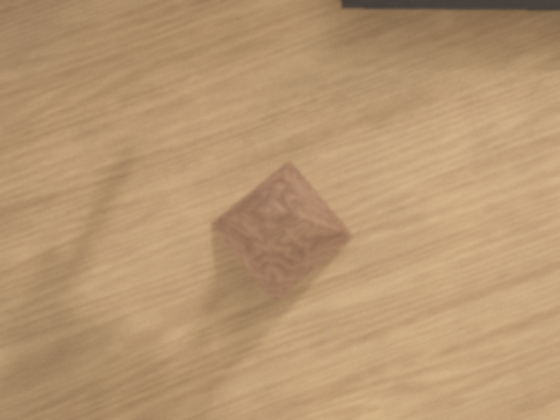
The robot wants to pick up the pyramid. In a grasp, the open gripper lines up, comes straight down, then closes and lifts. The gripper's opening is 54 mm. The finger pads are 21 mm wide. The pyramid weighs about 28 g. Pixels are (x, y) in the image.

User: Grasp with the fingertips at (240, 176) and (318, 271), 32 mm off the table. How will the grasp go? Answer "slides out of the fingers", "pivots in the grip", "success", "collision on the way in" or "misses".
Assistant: success
